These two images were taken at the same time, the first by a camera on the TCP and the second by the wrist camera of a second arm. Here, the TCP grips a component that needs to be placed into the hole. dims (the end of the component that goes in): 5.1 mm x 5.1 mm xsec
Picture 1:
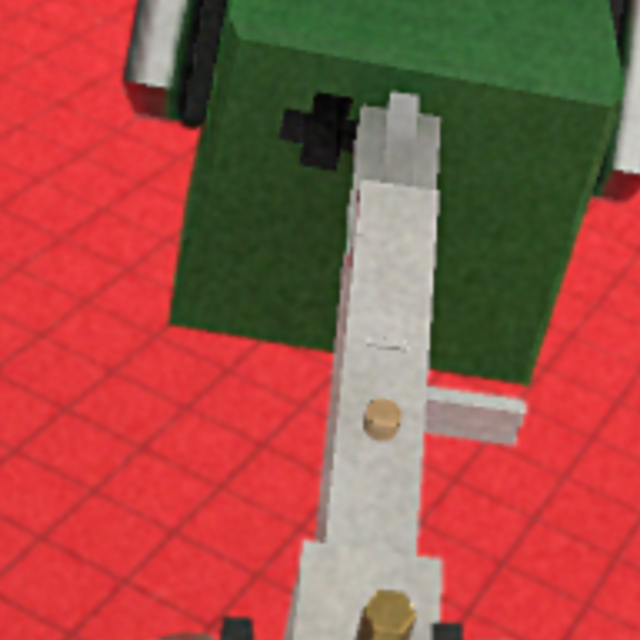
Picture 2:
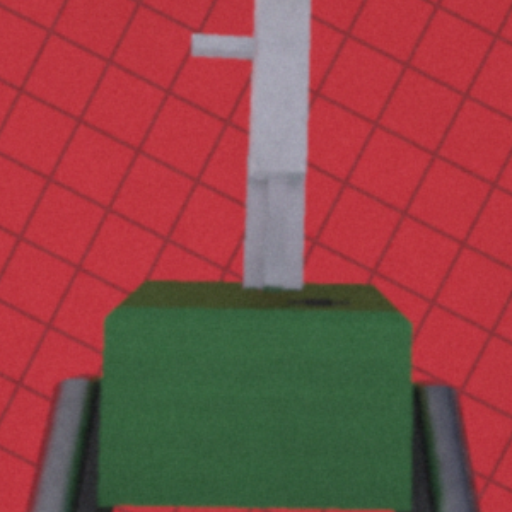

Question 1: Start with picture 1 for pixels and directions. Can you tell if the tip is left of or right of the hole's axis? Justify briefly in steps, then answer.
Tip at (399, 120), hole at (325, 131)
Gap along the axis ≈ 1.4 mm
Pushed straight in, it lands at (399, 108)
Its miss has a component of 72.9 px right
Scale that way ≈ 15.59 px/mm
Offset = 72.9 / 15.59 = 4.7 mm
Final answer: Right

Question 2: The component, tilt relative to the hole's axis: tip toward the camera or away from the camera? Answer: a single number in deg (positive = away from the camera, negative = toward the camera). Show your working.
Tip at (399, 120)
30 mm back along its center line: (365, 523)
If it were straight, that would be at (401, 441)
The difference has a component of 92.1 px away from the camera
At about 14.43 px/mm, that's 92.1 / 14.43 = 6.4 mm
Its tail end leans asin(6.4 / 30) = 12° that way, so its tip points toward the camera
Final answer: -12

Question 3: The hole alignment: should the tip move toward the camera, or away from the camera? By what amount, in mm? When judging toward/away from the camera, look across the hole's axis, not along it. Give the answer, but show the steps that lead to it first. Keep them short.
Picture 1: tip at (399, 120), hole at (325, 131)
Picture 2: tip at (272, 288), hole at (318, 302)
Let g be the gap along the axis, d the offset away from picture 1's camera, and s the offset to the right in picture 1
s ≈ 4.7 mm
In picture 1 it looks -1.0 mm out along the axis: 0.55 g + 0.83 d - 0.03 s = -1.0
In picture 2 it looks 1.1 mm out along the axis: 0.99 g + 0.11 d - 0.03 s = 1.1
Solving: g = 1.5 mm, d = -2.0 mm
Final answer: Away, 2.0 mm

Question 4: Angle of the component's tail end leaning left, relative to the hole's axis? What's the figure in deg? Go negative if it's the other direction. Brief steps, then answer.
Tip at (399, 120)
30 mm back along its center line: (365, 523)
If it were straight, that would be at (401, 441)
The difference has a component of 32.9 px left
At about 19.25 px/mm, that's 32.9 / 19.25 = 1.7 mm
Its tail end leans asin(1.7 / 30) = 3° that way, so its tip points right
Final answer: 3
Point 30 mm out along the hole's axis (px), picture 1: (310, 449)
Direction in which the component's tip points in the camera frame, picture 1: [0.07, -0.68, 0.73]
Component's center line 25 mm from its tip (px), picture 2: (280, 20)
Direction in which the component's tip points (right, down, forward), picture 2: [-0.03, 0.95, -0.30]
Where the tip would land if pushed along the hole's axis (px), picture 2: (271, 305)

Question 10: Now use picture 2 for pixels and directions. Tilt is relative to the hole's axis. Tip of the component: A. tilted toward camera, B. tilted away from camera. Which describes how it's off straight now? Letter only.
A

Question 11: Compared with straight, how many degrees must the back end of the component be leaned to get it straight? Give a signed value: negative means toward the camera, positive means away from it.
-13°
